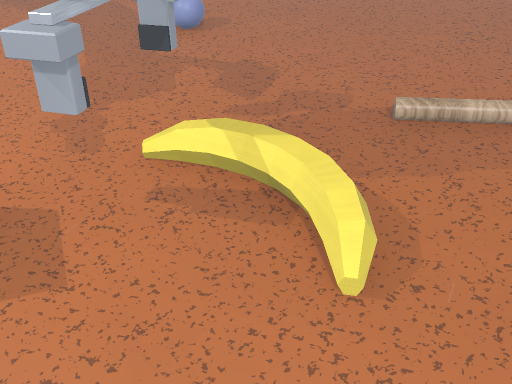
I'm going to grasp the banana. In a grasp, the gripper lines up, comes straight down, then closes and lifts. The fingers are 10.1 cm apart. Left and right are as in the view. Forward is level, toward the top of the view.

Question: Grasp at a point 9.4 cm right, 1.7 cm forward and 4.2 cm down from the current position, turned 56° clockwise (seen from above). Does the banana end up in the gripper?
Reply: No.
